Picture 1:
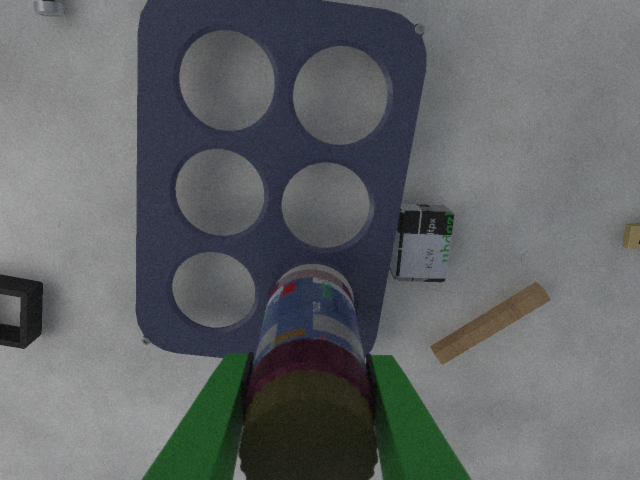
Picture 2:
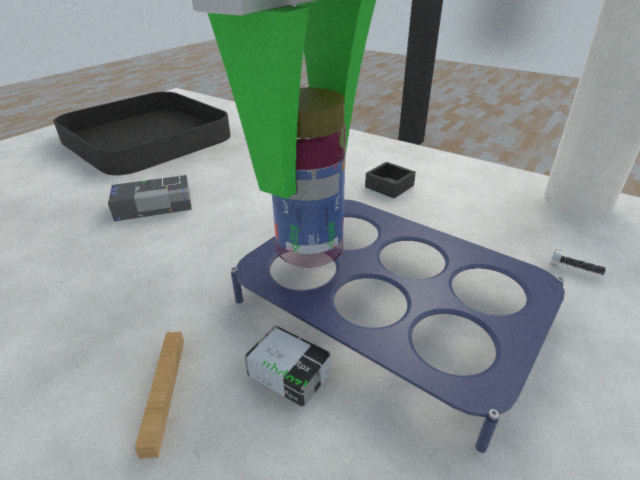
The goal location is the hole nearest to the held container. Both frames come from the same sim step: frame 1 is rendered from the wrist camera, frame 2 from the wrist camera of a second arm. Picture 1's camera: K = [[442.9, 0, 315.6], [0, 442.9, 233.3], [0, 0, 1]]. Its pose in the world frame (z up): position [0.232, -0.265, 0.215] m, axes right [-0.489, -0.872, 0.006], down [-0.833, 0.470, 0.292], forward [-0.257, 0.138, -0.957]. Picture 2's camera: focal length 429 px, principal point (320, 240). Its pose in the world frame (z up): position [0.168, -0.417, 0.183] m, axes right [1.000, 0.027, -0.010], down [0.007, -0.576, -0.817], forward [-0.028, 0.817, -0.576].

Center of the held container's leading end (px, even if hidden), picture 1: (310, 307)
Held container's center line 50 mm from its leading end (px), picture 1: (309, 375)
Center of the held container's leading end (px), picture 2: (309, 249)
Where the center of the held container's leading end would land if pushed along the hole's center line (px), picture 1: (310, 294)
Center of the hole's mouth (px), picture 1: (312, 303)
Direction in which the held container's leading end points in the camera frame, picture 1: [-0.01, -0.29, 0.96]
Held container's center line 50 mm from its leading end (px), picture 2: (307, 169)
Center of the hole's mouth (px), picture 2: (303, 265)

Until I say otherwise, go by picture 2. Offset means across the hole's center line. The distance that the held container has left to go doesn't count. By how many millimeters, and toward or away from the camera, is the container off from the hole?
1.7 mm toward the camera.

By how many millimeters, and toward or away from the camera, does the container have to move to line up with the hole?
1.7 mm away from the camera.
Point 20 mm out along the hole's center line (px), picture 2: (301, 238)

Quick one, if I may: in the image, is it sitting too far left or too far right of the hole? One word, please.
right

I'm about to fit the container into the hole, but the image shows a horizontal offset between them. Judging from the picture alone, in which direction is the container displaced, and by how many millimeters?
Right, 4.2 mm.
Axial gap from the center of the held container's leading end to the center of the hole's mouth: 13.3 mm
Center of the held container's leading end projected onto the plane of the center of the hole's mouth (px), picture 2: (310, 267)
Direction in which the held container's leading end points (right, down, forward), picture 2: [0.01, 0.82, 0.58]
